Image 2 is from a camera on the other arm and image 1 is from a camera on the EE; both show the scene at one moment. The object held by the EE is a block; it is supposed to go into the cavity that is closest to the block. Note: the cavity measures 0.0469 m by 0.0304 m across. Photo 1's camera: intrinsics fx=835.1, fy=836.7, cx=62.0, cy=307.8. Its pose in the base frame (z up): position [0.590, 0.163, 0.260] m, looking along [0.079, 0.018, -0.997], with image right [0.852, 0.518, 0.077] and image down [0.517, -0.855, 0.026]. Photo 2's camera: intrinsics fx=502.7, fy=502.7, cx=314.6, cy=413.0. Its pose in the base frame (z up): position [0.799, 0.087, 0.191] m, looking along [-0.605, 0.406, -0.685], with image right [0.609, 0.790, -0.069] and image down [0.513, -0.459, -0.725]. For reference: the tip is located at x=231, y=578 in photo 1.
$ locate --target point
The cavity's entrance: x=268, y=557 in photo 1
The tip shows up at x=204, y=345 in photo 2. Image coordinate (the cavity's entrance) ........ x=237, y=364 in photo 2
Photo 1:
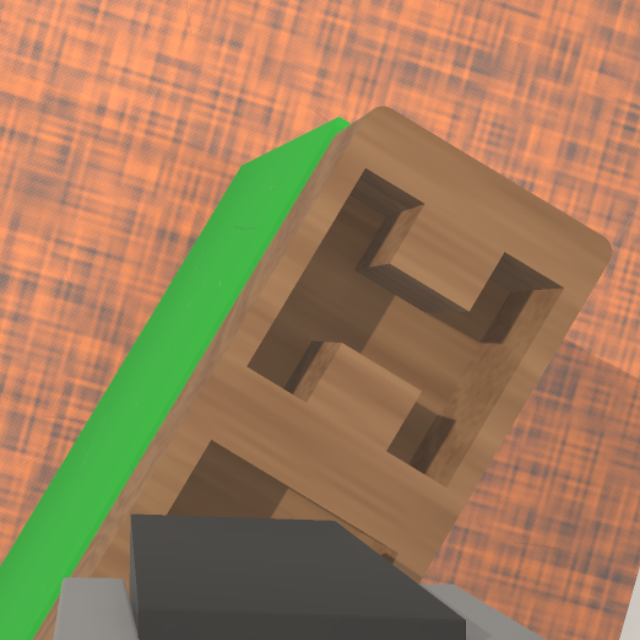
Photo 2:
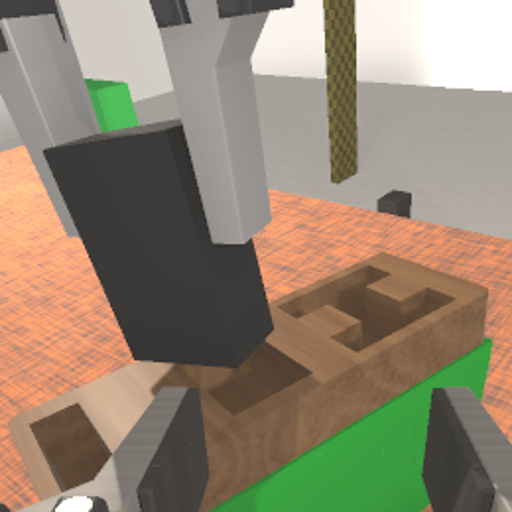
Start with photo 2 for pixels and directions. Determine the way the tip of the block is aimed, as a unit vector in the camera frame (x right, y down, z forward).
[0.17, 0.80, 0.58]
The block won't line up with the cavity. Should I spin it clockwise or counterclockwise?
Spin it 30° clockwise.
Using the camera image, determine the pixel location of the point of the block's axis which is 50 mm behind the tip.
x=151, y=188
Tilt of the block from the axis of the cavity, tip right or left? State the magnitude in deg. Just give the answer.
Right, 2 degrees
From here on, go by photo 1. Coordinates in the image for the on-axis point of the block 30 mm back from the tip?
x=255, y=626
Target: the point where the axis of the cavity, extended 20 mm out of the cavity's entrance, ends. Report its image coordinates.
x=295, y=587
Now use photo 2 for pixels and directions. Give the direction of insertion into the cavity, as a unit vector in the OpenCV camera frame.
[0.12, 0.77, 0.63]
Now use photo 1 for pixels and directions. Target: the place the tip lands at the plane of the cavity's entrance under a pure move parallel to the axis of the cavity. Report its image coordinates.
x=223, y=567
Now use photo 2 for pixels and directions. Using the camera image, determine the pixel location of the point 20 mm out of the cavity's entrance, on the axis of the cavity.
x=224, y=312
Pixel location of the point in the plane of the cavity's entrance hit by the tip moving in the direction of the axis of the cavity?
x=210, y=364
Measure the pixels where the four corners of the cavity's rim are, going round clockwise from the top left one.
x=169, y=357, x=241, y=324, x=313, y=372, x=233, y=416
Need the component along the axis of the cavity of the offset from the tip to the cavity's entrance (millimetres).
8.0 mm
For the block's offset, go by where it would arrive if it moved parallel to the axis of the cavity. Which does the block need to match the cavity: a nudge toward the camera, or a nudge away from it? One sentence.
It needs a nudge toward the camera.
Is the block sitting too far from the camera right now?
Yes
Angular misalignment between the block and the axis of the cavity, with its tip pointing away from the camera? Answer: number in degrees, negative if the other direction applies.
-4
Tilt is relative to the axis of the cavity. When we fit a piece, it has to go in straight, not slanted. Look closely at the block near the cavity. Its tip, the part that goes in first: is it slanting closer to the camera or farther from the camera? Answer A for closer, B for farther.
A
